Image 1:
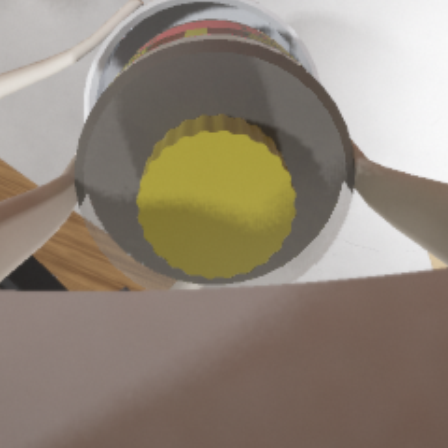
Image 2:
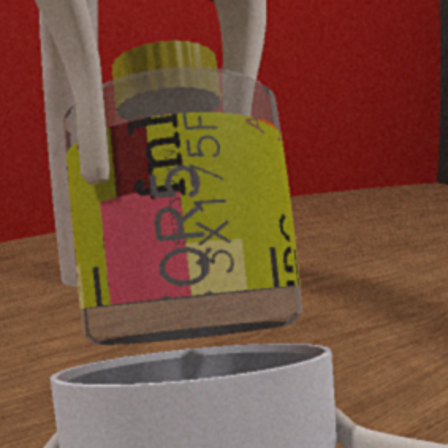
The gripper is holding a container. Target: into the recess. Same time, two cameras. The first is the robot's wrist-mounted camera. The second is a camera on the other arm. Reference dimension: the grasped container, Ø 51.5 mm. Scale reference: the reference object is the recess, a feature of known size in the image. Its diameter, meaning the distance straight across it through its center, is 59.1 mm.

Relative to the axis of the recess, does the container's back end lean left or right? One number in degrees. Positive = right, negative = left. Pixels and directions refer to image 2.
0
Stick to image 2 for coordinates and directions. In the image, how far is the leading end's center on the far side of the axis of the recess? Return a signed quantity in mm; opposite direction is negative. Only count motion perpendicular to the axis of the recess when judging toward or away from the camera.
2
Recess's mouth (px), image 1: [203, 111]
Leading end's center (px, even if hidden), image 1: [212, 117]
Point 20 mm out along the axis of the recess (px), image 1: [203, 129]
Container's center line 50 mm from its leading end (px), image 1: [215, 175]
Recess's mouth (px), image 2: [190, 361]
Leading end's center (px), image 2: [194, 331]
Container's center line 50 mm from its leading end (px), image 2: [171, 126]
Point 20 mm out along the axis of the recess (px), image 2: [181, 275]
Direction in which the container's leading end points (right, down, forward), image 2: [0.11, 0.99, 0.07]
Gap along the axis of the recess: 7 mm
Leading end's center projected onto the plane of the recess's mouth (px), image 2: [196, 359]
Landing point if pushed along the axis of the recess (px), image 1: [211, 111]
